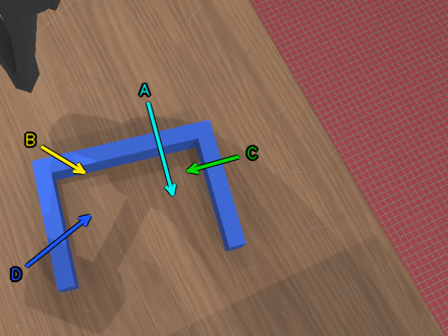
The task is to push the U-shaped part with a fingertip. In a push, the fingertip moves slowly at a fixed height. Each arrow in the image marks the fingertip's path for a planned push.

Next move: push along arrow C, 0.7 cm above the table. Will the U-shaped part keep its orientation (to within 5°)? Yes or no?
Yes

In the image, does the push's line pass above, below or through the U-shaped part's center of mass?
Through it

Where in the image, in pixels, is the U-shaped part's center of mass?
[132, 185]

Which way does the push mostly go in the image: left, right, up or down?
left
